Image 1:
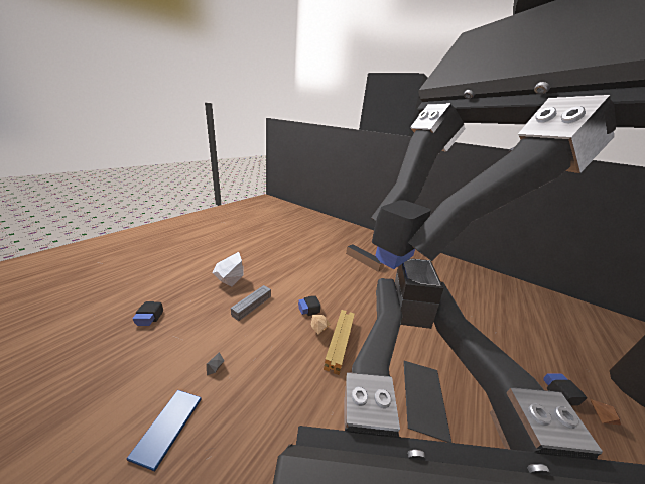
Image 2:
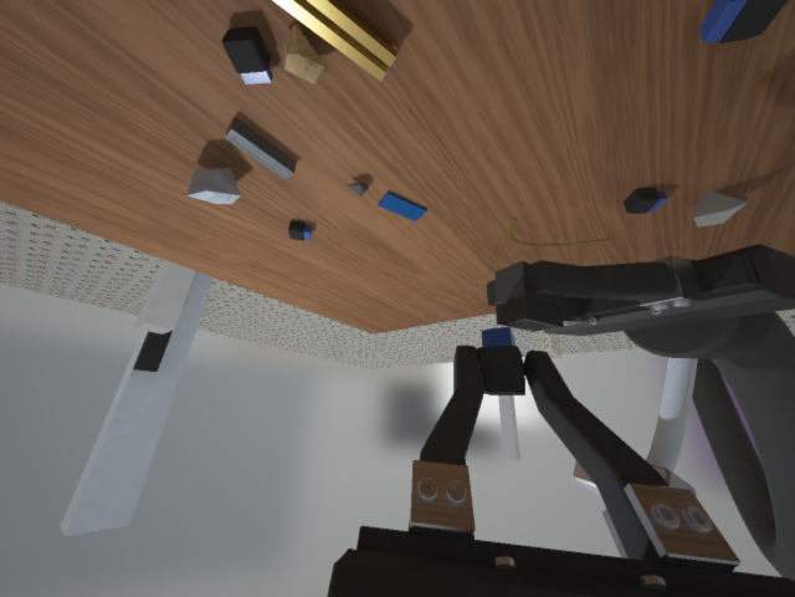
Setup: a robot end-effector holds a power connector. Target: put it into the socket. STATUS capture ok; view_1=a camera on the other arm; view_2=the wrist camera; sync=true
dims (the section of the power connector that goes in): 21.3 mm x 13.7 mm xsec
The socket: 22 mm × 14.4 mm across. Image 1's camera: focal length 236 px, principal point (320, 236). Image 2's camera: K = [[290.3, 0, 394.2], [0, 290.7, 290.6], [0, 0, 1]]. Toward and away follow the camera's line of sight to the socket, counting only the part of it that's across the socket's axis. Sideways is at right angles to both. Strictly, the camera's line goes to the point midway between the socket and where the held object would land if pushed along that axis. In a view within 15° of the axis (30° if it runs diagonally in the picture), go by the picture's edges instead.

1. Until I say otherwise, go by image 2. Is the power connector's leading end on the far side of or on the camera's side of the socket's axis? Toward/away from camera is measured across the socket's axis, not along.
far side

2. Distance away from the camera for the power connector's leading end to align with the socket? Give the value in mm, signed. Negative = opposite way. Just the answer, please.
-4

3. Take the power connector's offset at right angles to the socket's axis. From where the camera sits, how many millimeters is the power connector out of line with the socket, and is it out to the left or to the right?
15 mm, to the left

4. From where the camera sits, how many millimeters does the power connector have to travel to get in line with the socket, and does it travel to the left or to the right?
15 mm, to the right

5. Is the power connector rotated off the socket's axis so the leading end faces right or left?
left

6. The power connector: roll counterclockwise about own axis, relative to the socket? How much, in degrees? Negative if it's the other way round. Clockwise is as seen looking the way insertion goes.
-37

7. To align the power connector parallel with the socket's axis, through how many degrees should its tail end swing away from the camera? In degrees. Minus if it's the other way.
2
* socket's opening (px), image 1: (419, 271)
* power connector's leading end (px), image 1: (392, 257)
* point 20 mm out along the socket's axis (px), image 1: (427, 237)
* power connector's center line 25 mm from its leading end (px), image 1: (404, 216)
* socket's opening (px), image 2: (529, 325)
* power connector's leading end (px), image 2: (497, 333)
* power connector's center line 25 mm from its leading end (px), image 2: (503, 384)
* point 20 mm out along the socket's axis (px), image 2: (532, 368)
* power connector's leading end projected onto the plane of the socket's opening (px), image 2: (497, 327)
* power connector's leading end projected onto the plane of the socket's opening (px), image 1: (392, 261)
